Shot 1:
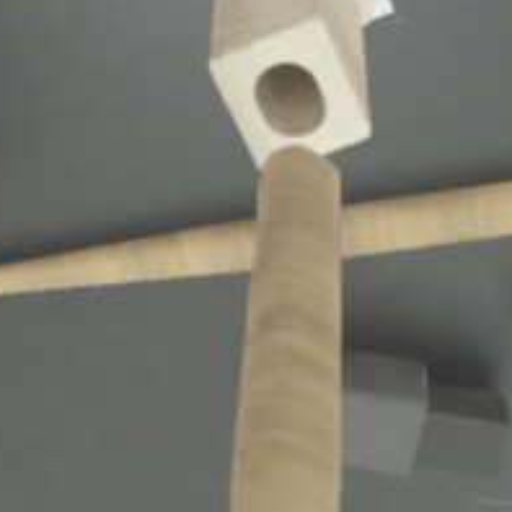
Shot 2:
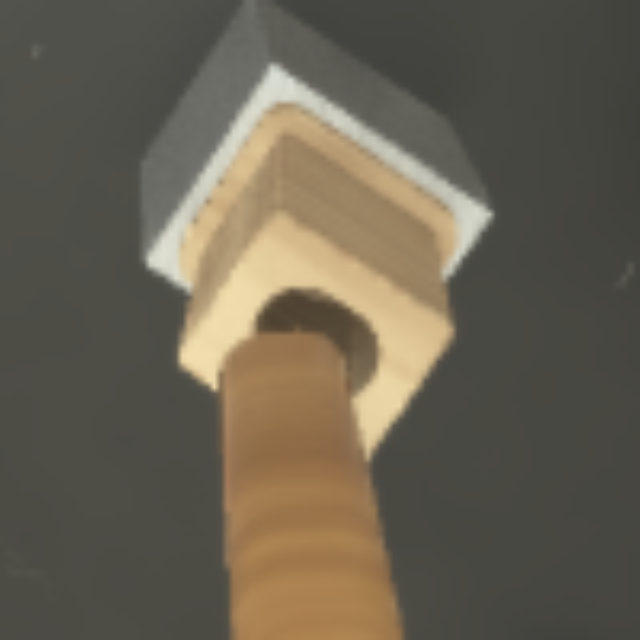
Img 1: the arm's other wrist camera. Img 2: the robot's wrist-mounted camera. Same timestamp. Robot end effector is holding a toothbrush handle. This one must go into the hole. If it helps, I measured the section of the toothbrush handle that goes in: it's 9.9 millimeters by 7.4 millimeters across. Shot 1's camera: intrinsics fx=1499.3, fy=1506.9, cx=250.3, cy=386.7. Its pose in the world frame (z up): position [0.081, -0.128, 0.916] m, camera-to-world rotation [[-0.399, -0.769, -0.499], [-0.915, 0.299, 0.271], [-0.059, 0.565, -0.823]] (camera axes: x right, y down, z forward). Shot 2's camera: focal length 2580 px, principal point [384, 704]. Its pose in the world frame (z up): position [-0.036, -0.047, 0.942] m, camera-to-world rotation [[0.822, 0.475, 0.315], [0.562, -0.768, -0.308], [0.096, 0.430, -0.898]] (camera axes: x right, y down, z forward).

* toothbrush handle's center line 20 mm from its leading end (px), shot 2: [292, 447]
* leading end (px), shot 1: [301, 162]
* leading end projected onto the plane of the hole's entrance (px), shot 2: [283, 329]
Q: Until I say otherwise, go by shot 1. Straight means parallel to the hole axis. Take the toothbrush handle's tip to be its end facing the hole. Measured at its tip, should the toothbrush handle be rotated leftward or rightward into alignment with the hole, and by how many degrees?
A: Leftward, 2°
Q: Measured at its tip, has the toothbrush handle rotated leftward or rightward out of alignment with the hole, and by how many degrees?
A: Rightward, 2°
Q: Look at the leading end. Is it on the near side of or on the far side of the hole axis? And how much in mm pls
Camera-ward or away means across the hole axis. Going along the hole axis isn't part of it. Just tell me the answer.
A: 3 mm to the far side
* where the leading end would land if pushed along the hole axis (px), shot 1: [301, 118]
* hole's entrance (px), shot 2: [315, 345]
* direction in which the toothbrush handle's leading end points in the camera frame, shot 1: [0.05, -0.59, 0.81]
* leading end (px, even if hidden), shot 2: [281, 363]
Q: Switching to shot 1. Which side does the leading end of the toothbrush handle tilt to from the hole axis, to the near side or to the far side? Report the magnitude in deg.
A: 4° to the far side
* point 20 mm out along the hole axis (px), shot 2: [314, 414]
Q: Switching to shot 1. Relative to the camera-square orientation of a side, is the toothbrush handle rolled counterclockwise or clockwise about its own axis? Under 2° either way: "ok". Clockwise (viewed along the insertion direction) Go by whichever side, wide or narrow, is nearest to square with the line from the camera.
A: clockwise
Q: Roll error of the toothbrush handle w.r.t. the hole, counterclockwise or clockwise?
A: counterclockwise
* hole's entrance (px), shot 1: [290, 100]
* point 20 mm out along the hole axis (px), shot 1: [290, 185]
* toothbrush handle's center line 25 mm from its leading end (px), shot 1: [296, 270]
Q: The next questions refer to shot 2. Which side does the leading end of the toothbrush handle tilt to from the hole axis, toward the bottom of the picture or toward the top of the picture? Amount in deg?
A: 2° up
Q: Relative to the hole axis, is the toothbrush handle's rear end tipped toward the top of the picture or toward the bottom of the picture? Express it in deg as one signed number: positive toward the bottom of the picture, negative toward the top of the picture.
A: +2
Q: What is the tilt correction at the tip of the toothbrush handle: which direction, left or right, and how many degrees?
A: Right, 3°
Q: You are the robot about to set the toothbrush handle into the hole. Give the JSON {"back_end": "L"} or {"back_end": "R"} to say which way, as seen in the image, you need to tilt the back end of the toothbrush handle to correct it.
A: {"back_end": "L"}
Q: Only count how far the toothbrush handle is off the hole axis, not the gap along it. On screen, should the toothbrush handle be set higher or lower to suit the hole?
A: lower
